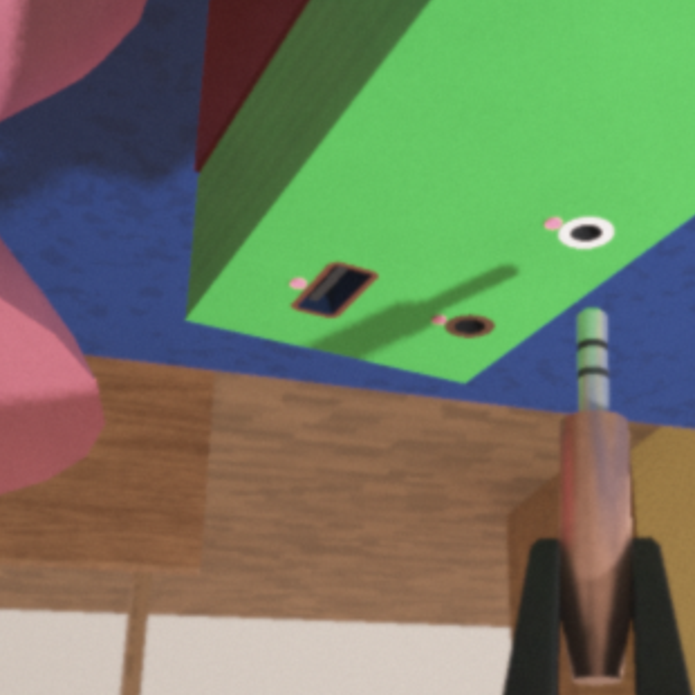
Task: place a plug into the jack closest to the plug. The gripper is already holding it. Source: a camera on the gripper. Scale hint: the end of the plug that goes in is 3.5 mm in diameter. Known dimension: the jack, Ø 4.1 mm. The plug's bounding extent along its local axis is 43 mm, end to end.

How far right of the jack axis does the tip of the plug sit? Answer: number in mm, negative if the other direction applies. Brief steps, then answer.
Tip at (592, 312), jack at (586, 232)
Gap along the axis ≈ 11.0 mm
Pushed straight in, it lands at (586, 232)
Its miss has a component of 0.0 px left
Scale that way ≈ 8.24 px/mm
Offset = 0.0 / 8.24 = 0.0 mm
So: 0.0
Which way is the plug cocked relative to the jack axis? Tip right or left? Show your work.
Tip at (592, 312)
30 mm back along its center line: (595, 562)
If it were straight, that would be at (610, 560)
The difference has a component of 15.1 px left
At about 9.33 px/mm, that's 15.1 / 9.33 = 1.6 mm
Its tail end leans asin(1.6 / 30) = 3° that way, so its tip points right
So: Right
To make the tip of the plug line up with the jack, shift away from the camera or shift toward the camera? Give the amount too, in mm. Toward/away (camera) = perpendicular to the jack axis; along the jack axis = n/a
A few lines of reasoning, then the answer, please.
Tip at (592, 312), jack at (586, 232)
Gap along the axis ≈ 11.0 mm
Pushed straight in, it lands at (586, 232)
Its miss has a component of 0.0 px away from the camera
Scale that way ≈ 4.43 px/mm
Offset = 0.0 / 4.43 = 0.0 mm
So: 0.0 mm
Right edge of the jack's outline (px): (603, 231)
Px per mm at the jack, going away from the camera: 4.4
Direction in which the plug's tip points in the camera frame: [0.00, -0.93, 0.37]
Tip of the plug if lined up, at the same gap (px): (592, 312)
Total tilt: 3 degrees
